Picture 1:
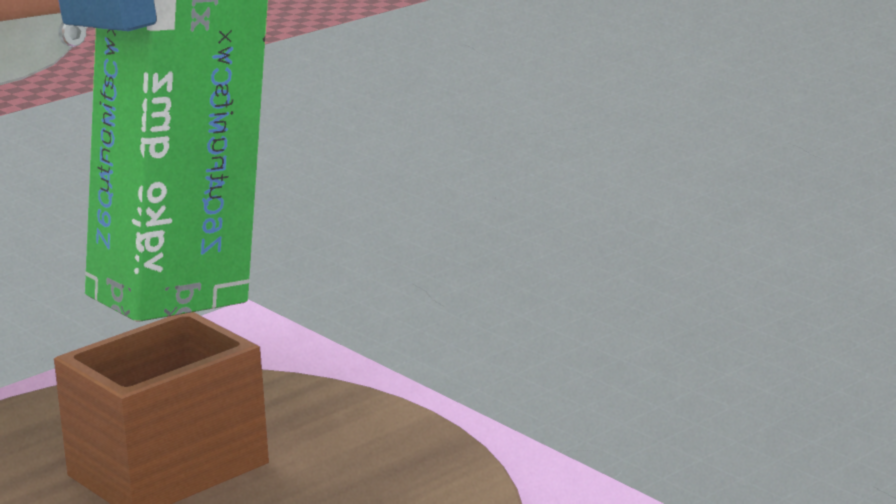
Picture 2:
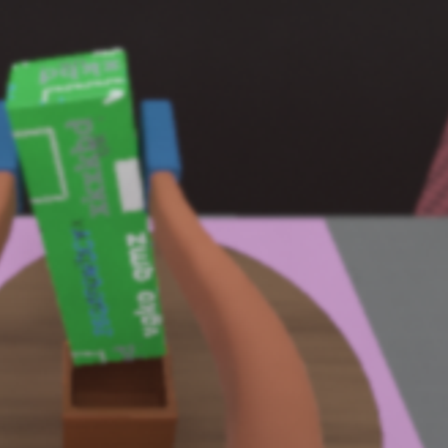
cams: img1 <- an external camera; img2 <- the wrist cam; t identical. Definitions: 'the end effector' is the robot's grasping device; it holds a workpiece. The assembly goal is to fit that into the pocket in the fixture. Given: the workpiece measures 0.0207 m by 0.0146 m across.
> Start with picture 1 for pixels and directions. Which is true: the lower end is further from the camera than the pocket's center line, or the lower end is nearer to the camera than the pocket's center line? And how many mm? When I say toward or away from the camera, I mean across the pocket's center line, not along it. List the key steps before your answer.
Picture 1: lower end at (166, 298), pocket at (157, 350)
Picture 2: lower end at (118, 333), pocket at (118, 376)
Let g be the gap along the axis, d the offset away from picture 1's camera, and s the offset to the right in picture 1
s ≈ 2.2 mm
In picture 1 it looks 7.7 mm out along the axis: 0.91 g + 0.42 d = 7.7
In picture 2 it looks 9.2 mm out along the axis: 0.57 g - 0.73 d + 0.37 s = 9.2
Solving: g = 10.1 mm, d = -3.6 mm
Answer: nearer, 3.6 mm
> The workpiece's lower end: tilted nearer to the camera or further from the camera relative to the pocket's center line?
nearer
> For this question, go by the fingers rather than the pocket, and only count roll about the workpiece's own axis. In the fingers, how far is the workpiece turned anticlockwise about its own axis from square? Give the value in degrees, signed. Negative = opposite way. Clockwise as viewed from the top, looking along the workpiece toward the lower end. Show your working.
Across its lower end, its midline runs from (108, 308) to (222, 289)
Square in the fingers, that would run from (108, 308) to (222, 289)
So it's rolled about 0°
Answer: 0
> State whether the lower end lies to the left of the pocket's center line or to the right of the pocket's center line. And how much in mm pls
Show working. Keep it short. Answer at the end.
Lower end at (166, 298), pocket at (157, 350)
Gap along the axis ≈ 10.1 mm
Pushed straight in, it lands at (172, 358)
Its miss has a component of 14.5 px to the right
Scale that way ≈ 6.5 px/mm
Offset = 14.5 / 6.5 = 2.2 mm
Answer: right, 2.2 mm
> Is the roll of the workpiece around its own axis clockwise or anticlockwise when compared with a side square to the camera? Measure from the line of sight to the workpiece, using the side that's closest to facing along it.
anticlockwise
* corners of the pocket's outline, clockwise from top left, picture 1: (70, 356), (186, 314), (243, 344), (125, 388)
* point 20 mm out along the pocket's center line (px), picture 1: (145, 231)
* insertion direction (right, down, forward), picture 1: [0.03, 0.92, 0.39]
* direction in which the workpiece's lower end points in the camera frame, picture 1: [-0.09, 0.95, 0.29]
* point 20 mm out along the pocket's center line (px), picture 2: (120, 320)
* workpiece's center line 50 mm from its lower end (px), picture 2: (84, 164)
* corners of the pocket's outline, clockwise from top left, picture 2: (72, 347), (161, 348), (168, 408), (70, 407)
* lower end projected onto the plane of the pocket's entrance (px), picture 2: (117, 360)
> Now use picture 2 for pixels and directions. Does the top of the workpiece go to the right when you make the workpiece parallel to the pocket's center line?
yes
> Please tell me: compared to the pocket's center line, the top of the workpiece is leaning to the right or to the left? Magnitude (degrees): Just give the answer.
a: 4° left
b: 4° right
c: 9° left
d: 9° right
c
